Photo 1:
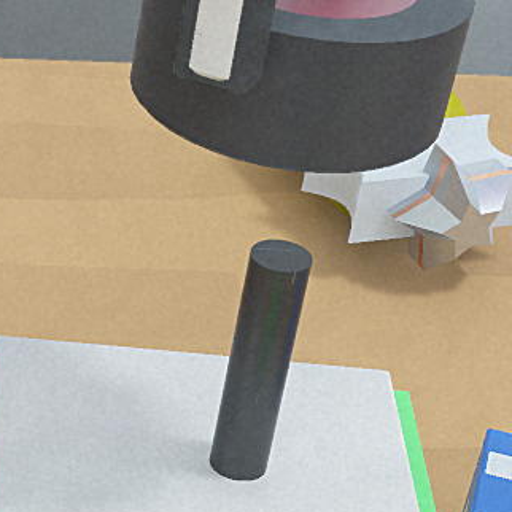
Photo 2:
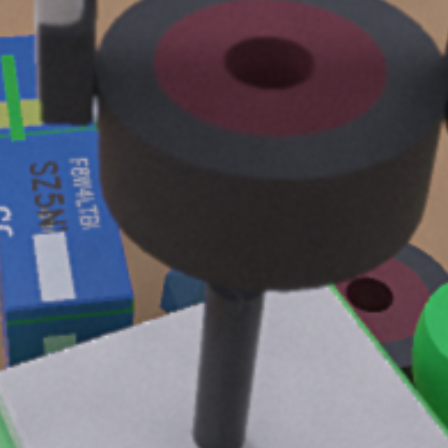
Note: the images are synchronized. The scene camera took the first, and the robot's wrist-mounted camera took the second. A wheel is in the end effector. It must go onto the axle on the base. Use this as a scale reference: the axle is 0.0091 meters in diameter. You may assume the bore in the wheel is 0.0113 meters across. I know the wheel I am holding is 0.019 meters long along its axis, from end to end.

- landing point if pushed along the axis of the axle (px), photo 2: (245, 298)
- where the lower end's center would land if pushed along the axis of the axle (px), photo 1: (254, 250)
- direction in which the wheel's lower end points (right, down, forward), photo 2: [0.02, 0.79, 0.61]
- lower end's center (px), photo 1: (283, 101)
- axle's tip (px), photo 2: (236, 278)
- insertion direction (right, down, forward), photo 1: [-0.06, 0.79, 0.61]

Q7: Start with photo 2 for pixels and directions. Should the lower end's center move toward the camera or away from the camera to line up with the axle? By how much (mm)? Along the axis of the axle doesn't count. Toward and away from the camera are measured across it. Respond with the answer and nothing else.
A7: 3.7 mm away

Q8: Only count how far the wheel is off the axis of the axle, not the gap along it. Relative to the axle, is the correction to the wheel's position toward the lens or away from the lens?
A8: Away from the lens
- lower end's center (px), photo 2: (260, 175)
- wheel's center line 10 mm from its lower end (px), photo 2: (265, 117)

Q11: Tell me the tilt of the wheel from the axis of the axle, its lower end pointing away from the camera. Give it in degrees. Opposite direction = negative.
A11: -0.1
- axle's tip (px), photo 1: (281, 255)
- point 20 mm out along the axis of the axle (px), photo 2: (248, 179)
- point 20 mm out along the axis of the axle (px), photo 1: (306, 134)

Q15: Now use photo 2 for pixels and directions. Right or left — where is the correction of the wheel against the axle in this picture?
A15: Left

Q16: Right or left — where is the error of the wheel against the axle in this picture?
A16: Right

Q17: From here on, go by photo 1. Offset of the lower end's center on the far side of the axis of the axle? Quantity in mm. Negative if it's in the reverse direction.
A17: 0.1
